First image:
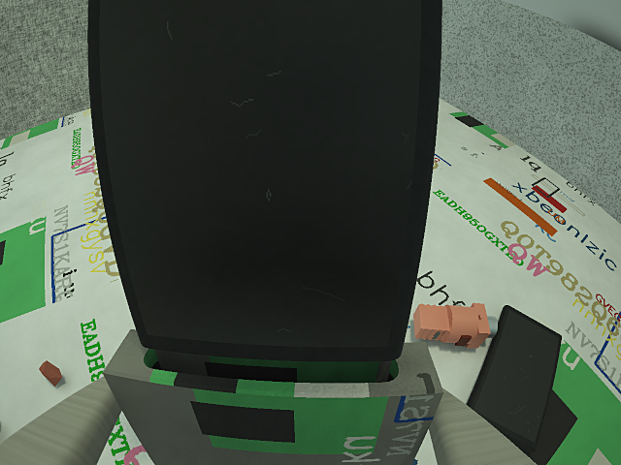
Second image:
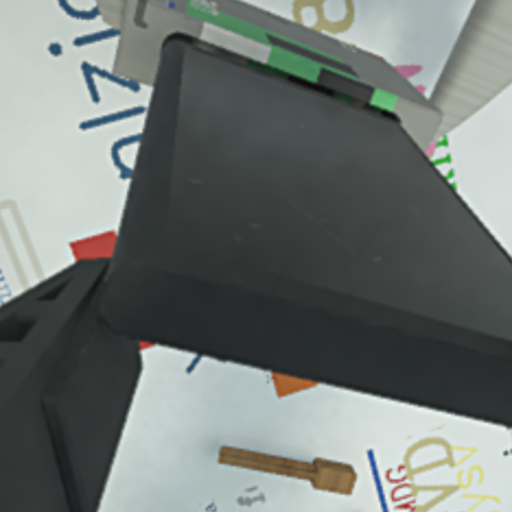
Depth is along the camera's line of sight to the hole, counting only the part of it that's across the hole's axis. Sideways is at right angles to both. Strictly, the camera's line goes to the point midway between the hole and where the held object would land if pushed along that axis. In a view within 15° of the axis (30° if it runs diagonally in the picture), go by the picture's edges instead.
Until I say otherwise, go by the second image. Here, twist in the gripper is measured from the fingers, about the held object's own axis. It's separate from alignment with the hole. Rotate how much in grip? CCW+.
+21.4°
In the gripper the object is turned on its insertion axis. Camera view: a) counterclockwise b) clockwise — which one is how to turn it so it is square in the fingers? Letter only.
a
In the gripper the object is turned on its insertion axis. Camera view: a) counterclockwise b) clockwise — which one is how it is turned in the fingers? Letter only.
b
